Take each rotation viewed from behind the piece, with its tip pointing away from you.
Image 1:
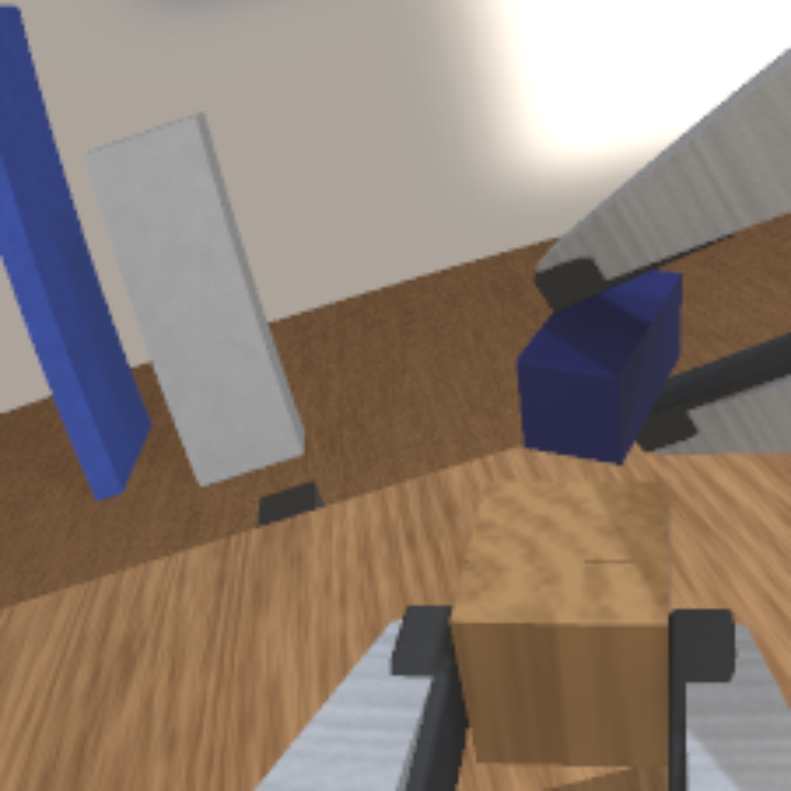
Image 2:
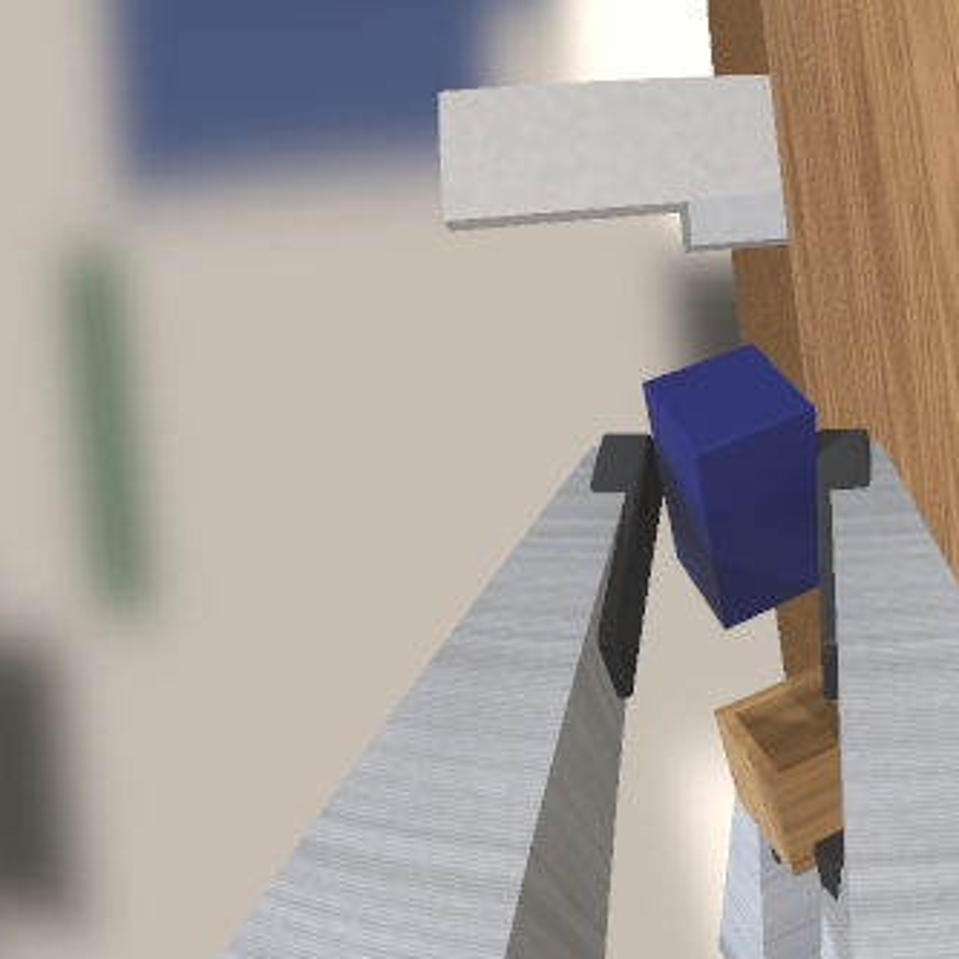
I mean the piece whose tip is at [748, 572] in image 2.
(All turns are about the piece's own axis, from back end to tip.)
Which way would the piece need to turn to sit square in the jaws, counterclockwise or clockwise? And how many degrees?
31° clockwise

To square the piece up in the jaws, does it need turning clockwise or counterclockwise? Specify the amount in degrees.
31° clockwise

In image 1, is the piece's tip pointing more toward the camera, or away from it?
toward
